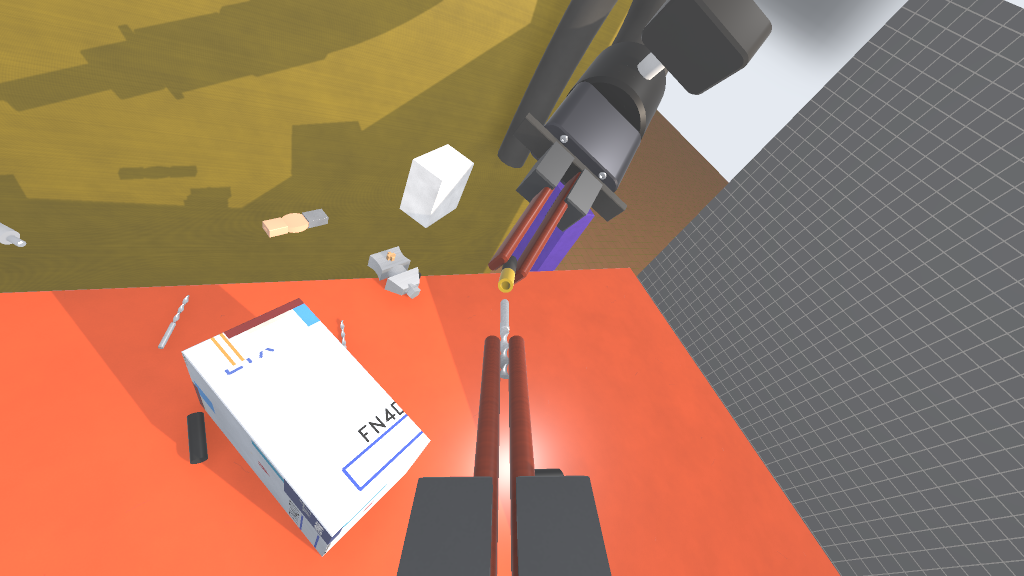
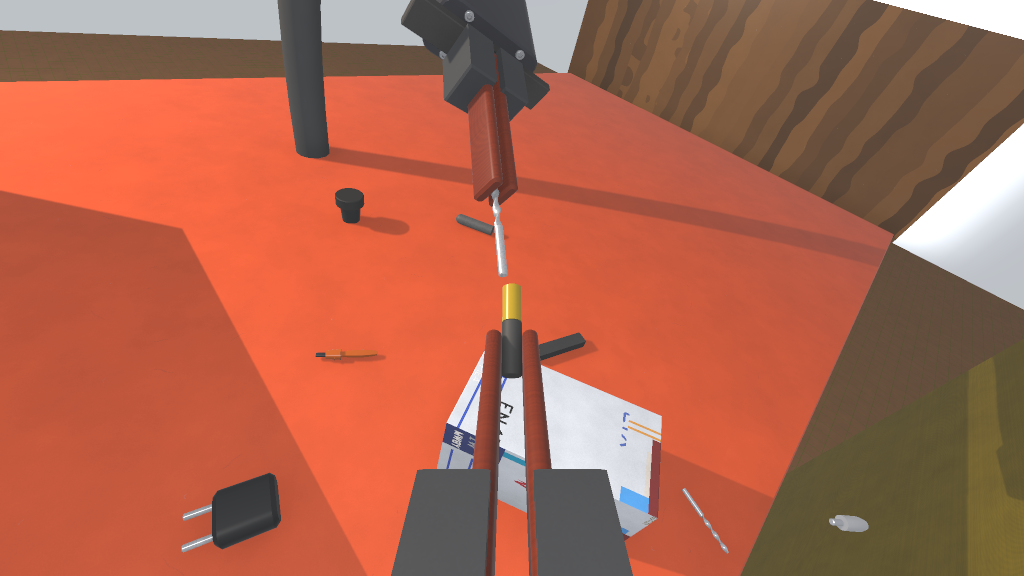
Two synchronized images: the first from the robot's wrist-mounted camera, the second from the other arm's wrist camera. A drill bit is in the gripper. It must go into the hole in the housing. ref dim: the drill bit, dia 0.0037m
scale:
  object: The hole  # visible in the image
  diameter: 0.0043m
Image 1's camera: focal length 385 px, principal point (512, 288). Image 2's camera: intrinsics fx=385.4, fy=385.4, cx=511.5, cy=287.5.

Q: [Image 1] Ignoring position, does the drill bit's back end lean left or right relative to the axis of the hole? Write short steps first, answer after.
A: Leading end at (504, 302)
50 mm back along its center line: (504, 371)
If it were straight, that would be at (492, 365)
The difference has a component of 13.4 px right
At about 2.92 px/mm, that's 13.4 / 2.92 = 4.6 mm
Its back end leans asin(4.6 / 50) = 5° that way, so its leading end points left
Answer: Right
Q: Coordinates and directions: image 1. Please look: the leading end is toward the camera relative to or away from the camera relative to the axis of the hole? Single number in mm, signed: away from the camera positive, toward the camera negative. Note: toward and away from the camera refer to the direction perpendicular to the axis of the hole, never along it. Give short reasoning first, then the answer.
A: Image 1: leading end at (504, 302), hole at (505, 285)
Image 2: leading end at (503, 275), hole at (512, 287)
Let g be the gap along the axis, d the offset away from image 1's camera, and s the offset to the right in image 1
s ≈ 1.2 mm
In image 1 it looks 7.6 mm out along the axis: 0.4 g + 0.92 d - 0.01 s = 7.6
In image 2 it looks 4.9 mm out along the axis: 0.9 g - 0.38 d + 0.22 s = 4.9
Solving: g = 7.3 mm, d = 5.1 mm
Answer: 5.1
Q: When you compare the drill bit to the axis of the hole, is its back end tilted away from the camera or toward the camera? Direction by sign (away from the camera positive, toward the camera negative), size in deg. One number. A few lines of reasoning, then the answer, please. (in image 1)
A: If it were straight, the drill bit would be seen about 26° from end-on
It's seen about 28° from end-on
Its back end leans 28 - 26 = 2° away from the camera, so its leading end points toward the camera
Answer: 2
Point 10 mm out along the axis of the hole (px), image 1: (503, 294)
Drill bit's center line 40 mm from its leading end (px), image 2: (495, 196)
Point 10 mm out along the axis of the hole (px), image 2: (512, 265)
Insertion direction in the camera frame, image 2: [0.00, 0.90, -0.44]
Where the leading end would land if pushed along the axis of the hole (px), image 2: (503, 292)
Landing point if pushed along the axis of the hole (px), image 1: (506, 295)
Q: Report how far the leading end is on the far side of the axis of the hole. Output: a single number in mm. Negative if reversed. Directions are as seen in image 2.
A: 3.9
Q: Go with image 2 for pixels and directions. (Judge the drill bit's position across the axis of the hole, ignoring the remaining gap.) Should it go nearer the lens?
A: Yes
